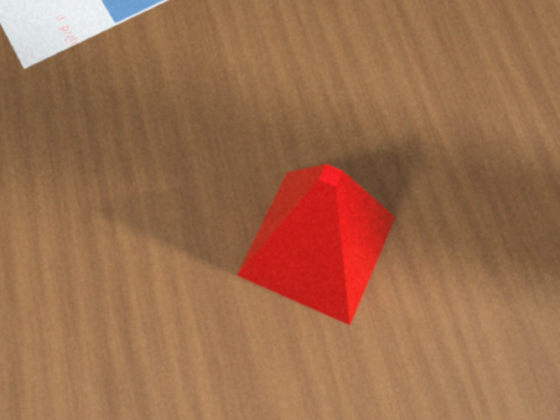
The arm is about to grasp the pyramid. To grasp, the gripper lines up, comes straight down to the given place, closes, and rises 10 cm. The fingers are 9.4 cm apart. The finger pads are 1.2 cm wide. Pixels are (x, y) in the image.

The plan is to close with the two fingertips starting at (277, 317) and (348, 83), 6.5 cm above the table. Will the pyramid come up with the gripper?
Yes
